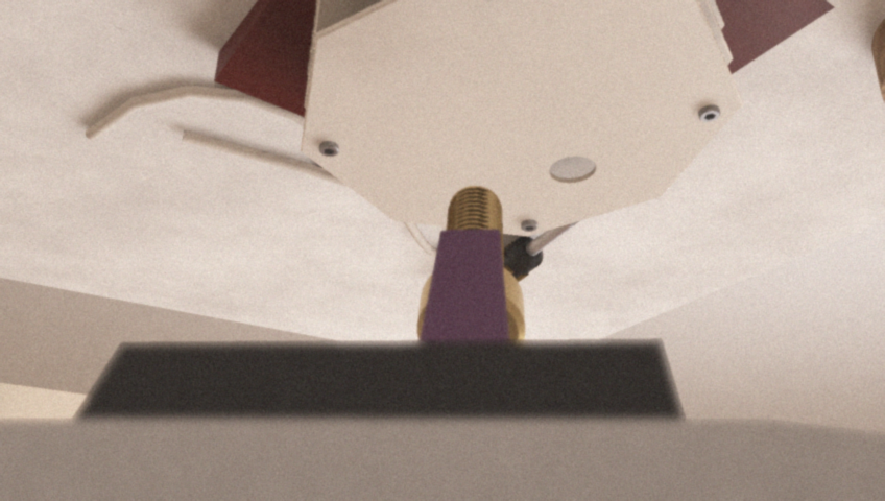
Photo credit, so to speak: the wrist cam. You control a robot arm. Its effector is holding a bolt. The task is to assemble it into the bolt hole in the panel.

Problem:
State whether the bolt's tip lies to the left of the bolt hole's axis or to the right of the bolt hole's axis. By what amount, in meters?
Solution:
0.024 m left
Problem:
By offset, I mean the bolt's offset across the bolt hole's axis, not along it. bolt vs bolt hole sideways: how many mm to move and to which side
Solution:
24 mm, right
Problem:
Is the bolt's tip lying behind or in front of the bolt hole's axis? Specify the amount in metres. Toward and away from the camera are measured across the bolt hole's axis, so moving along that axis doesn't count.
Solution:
0.027 m in front
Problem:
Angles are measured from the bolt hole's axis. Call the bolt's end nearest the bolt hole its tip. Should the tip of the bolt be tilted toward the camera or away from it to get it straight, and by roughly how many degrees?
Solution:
Toward the camera, 30.5°
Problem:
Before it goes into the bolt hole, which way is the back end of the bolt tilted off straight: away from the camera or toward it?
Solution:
The back end is tilted 30.5° toward the camera.
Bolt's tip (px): [475, 208]
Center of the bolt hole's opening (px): [572, 169]
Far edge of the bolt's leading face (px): [477, 231]
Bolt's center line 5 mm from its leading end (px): [474, 219]
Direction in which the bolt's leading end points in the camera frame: [0.05, -0.52, 0.85]
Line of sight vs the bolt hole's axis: 56.4 deg
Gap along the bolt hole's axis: 0.026 m
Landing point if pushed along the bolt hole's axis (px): [471, 113]
